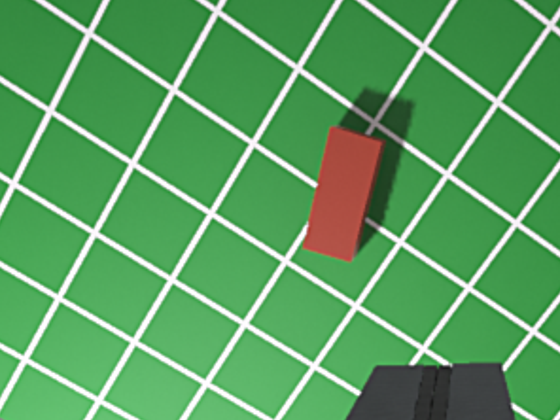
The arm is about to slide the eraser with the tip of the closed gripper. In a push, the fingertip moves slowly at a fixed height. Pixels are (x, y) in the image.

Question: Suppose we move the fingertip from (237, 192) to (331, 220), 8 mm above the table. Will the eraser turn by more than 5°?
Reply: Yes
